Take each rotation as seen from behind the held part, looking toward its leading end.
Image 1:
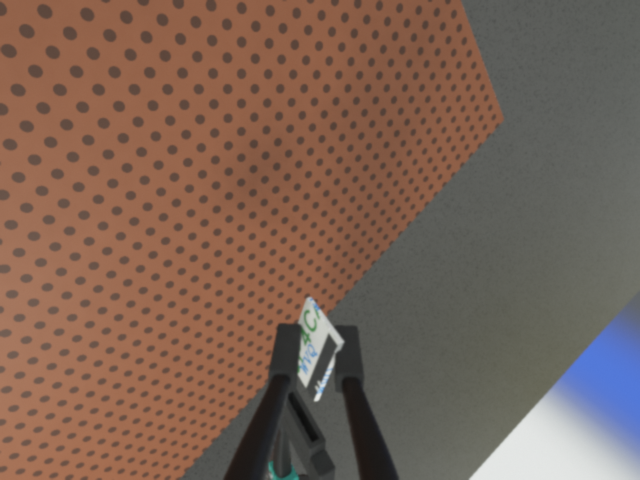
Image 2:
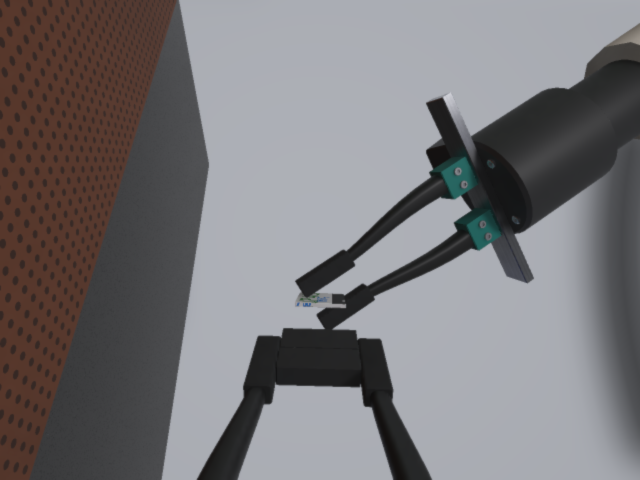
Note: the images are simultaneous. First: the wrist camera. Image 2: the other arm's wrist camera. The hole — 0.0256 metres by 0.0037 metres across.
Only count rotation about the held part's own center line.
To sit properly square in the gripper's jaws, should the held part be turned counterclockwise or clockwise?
clockwise
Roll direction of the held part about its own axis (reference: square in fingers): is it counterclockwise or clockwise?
counterclockwise
